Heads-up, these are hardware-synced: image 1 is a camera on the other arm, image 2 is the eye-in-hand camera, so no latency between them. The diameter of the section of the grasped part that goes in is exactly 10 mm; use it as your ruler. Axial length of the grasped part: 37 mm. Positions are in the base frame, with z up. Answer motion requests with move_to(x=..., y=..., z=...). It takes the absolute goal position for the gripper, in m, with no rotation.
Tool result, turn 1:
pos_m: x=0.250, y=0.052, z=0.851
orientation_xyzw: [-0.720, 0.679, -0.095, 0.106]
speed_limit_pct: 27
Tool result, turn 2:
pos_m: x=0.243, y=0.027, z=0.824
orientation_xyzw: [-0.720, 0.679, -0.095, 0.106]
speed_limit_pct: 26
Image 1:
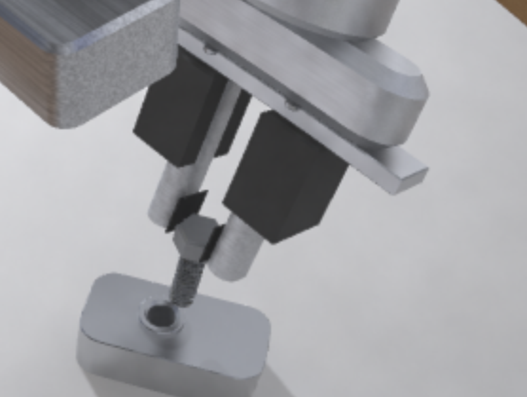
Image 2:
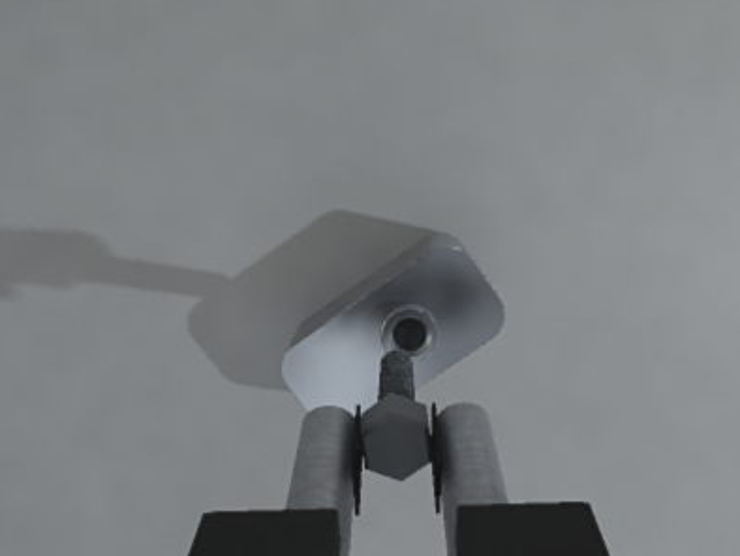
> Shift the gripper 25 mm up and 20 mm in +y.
move_to(x=0.243, y=0.047, z=0.849)
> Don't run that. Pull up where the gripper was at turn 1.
x=0.250, y=0.052, z=0.851
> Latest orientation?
[-0.720, 0.679, -0.095, 0.106]
